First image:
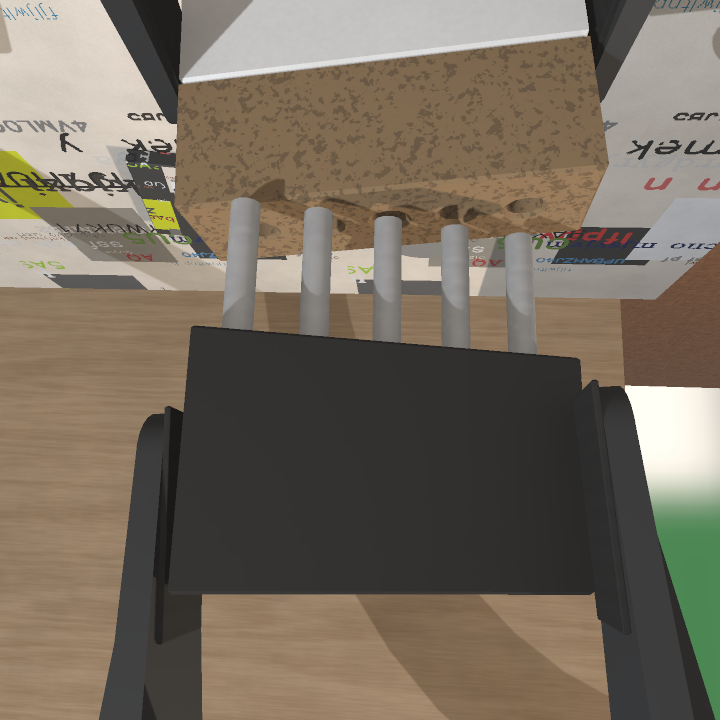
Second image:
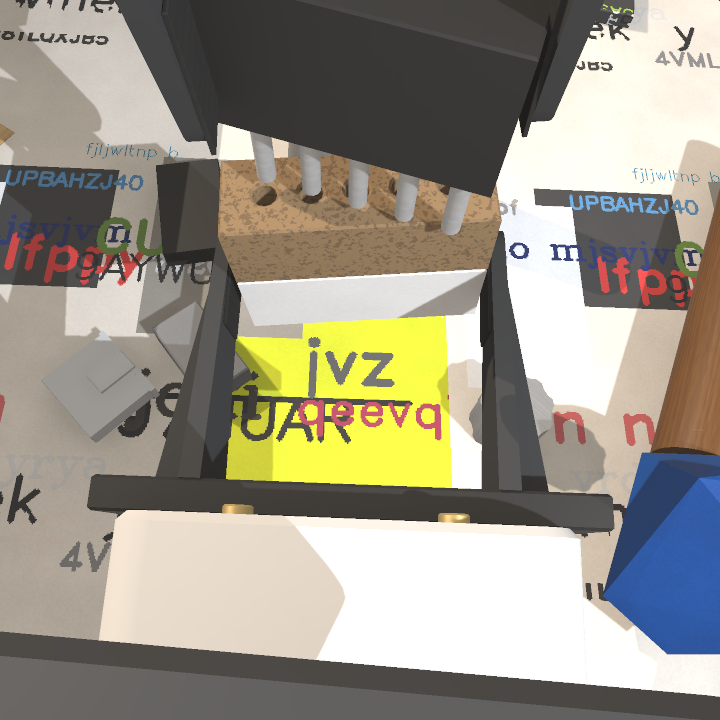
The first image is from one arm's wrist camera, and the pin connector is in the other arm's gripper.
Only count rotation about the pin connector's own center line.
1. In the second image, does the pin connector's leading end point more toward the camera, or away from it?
away
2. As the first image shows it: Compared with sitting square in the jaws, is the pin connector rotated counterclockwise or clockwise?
clockwise
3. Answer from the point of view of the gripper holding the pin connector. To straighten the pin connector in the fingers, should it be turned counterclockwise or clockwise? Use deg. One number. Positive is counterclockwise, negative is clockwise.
20
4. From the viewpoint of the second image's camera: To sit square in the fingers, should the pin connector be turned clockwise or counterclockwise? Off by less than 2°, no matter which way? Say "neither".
counterclockwise
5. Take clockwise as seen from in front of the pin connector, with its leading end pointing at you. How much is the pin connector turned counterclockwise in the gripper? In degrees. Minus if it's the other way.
20
